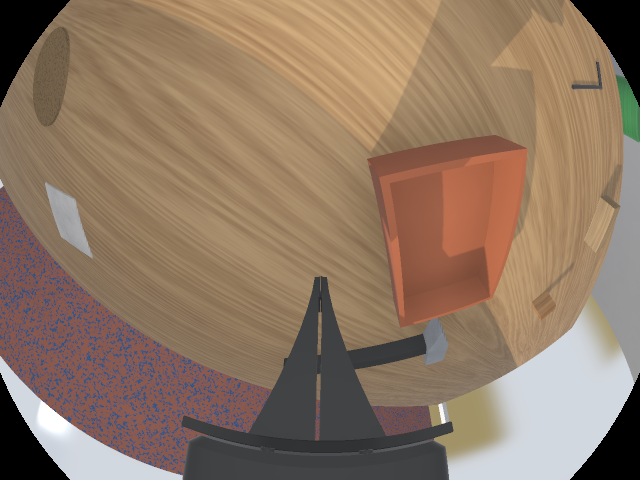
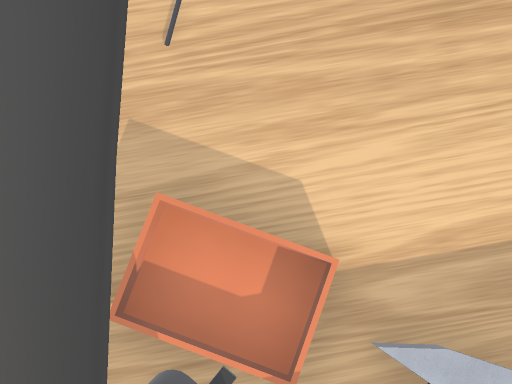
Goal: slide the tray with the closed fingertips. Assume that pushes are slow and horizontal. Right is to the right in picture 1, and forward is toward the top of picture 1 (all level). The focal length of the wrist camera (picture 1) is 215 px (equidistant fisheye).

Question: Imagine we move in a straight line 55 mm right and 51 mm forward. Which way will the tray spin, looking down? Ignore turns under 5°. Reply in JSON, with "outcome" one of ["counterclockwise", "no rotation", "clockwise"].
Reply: {"outcome": "clockwise"}
